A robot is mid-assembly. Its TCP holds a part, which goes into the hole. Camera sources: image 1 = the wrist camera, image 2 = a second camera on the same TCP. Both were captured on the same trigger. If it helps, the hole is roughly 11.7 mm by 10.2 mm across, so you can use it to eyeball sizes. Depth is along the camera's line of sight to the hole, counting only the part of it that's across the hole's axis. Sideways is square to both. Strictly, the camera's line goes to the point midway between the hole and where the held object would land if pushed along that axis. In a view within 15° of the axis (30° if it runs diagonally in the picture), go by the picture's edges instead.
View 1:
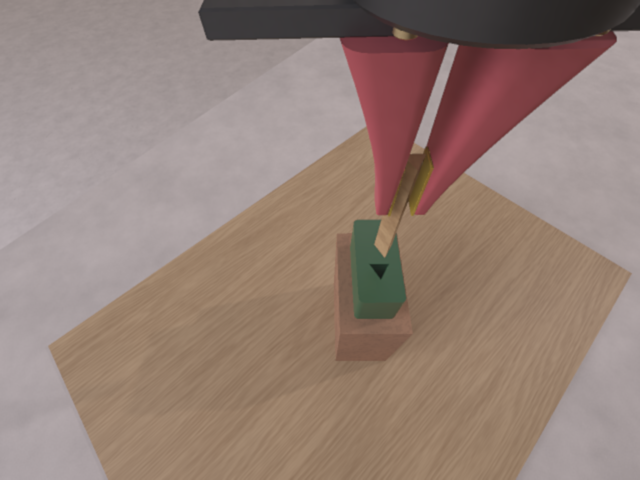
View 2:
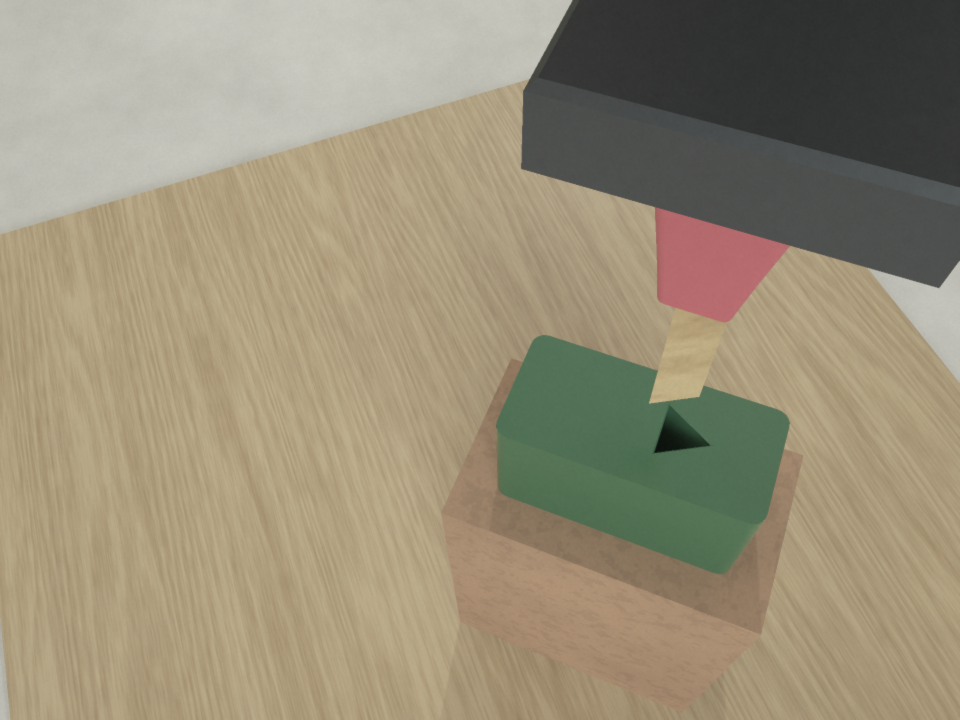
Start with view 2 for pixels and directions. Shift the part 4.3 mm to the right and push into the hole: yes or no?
Yes. It's already straight, so go ahead.
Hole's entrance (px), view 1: (379, 268)
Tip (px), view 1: (383, 248)
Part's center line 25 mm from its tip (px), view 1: (392, 222)
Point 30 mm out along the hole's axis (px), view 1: (389, 242)
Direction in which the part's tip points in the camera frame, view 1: [0.01, 0.53, 0.85]
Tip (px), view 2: (670, 387)
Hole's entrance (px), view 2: (678, 433)
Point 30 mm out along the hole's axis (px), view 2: (707, 355)
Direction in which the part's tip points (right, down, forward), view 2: [0.03, 0.53, 0.85]
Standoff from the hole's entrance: 16.2 mm
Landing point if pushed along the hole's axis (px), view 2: (657, 426)
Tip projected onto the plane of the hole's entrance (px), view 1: (379, 262)
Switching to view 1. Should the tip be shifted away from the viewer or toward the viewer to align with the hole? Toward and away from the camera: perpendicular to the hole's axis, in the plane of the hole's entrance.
Toward
